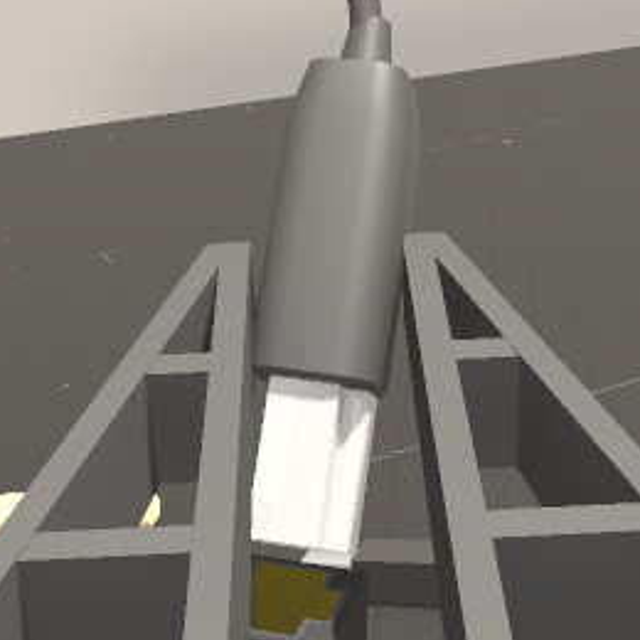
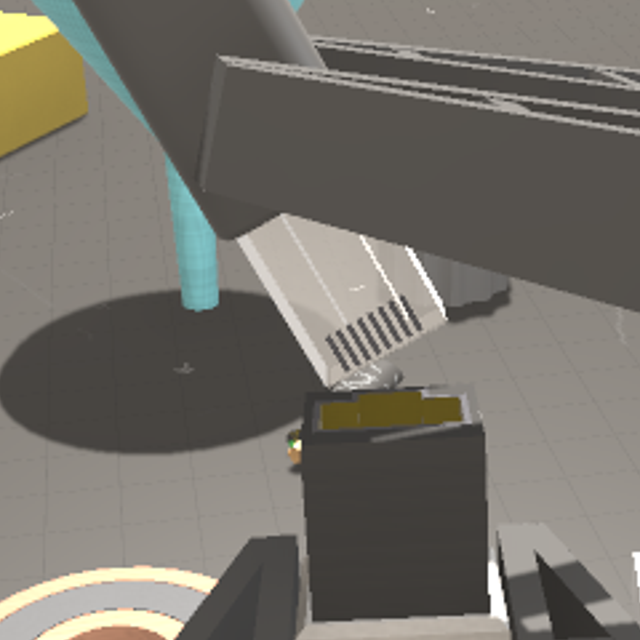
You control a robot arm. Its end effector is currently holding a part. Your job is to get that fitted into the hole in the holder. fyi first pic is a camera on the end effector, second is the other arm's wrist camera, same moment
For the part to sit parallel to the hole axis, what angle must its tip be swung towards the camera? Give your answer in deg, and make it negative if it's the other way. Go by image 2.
0
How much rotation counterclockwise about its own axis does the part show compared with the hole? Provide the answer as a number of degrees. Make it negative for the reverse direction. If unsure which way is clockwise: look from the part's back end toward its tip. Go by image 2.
1
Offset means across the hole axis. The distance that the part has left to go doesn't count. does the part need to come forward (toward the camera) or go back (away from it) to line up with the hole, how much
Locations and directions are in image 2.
forward, 1.7 mm
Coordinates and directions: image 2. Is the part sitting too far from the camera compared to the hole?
Yes
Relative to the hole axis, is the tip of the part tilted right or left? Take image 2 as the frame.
right
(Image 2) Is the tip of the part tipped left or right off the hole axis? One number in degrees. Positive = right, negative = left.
27
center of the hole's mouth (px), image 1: (275, 597)
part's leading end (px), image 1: (293, 546)
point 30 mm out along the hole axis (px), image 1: (282, 292)
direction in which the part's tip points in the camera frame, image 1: [-0.15, 0.96, -0.23]
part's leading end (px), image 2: (386, 346)
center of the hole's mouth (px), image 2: (390, 413)
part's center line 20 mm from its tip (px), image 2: (265, 141)
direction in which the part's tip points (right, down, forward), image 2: [0.50, 0.82, 0.29]
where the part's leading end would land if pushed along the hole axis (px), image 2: (389, 407)
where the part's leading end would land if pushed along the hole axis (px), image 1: (292, 599)
